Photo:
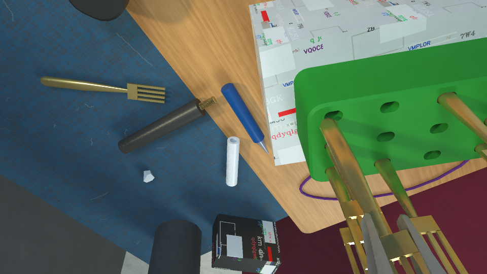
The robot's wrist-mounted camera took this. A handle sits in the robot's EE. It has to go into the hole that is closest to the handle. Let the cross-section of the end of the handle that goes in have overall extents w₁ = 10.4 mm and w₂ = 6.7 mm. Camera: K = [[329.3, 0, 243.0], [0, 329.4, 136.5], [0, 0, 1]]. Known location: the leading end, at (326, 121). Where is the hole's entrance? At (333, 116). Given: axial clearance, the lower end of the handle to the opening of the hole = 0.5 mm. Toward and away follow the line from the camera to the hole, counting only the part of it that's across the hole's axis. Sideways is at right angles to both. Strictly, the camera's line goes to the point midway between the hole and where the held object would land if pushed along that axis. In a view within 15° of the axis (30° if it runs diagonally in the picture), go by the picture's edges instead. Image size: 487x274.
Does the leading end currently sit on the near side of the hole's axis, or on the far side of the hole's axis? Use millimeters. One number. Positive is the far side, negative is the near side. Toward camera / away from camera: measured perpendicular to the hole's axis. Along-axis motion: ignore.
0.4
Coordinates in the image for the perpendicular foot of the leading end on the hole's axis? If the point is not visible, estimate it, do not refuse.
(333, 117)
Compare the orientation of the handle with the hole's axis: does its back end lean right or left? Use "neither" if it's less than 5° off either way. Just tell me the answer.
neither
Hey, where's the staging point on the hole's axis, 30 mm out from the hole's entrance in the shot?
(348, 148)
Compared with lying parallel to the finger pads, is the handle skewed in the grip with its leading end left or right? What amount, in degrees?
Left, 6°
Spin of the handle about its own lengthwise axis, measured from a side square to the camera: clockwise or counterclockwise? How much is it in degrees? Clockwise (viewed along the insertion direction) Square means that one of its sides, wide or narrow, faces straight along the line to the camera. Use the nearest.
Clockwise, 6°
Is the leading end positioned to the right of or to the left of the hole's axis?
Left
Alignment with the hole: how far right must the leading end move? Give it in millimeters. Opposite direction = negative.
5.0
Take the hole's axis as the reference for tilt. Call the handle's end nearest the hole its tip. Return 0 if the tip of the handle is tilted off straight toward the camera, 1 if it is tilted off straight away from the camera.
0
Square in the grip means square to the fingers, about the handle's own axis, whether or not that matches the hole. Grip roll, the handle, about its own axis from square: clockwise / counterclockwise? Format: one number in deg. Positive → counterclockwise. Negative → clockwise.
26
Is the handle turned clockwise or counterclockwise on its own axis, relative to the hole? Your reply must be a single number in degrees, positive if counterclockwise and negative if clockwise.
15
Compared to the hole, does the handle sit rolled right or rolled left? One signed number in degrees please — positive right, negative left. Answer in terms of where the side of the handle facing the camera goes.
-15
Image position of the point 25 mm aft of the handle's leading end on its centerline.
(339, 147)
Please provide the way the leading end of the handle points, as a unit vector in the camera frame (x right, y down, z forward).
[-0.10, -0.63, 0.77]
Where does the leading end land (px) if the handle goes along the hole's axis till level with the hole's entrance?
(326, 120)
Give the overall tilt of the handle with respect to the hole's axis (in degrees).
3°
